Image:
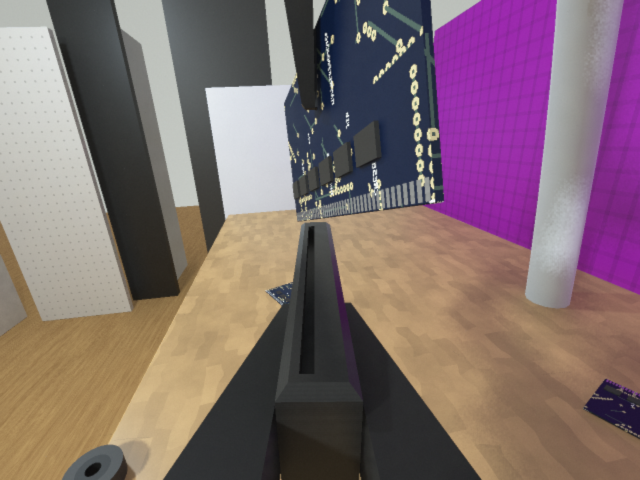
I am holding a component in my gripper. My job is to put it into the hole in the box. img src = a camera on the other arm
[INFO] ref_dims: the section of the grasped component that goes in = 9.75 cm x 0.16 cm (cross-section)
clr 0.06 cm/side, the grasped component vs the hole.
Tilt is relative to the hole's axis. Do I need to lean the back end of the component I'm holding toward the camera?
Yes.

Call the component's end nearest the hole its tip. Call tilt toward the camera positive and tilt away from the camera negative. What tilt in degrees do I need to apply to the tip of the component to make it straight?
-15°

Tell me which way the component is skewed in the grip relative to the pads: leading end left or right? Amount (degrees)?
right, 5°

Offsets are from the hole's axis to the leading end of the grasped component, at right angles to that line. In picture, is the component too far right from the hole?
Yes

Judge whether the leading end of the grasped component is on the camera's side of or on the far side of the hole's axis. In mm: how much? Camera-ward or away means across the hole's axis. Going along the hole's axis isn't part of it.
camera's side, 3.1 mm

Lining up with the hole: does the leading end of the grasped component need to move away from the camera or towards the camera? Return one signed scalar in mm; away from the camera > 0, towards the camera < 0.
3.1

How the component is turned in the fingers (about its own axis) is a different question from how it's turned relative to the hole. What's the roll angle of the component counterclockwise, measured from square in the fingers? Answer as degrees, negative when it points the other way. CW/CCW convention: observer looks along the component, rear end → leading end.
15

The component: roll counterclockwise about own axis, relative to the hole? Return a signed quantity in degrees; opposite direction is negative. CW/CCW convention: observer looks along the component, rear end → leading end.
16

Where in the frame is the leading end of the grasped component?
[333, 217]

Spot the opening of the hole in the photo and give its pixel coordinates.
[310, 266]

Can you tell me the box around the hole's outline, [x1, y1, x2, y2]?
[299, 226, 314, 368]

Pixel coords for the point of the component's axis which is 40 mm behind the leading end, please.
[319, 79]

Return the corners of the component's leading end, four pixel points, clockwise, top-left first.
[298, 221], [424, 204], [433, 203], [301, 221]

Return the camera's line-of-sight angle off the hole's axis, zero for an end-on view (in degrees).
67°

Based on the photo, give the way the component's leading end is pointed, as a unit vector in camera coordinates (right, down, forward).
[0.11, 0.99, 0.09]

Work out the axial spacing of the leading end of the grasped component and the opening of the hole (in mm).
17.4 mm

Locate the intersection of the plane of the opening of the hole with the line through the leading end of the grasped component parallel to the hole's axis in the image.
[333, 269]

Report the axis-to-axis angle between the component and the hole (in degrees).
16°
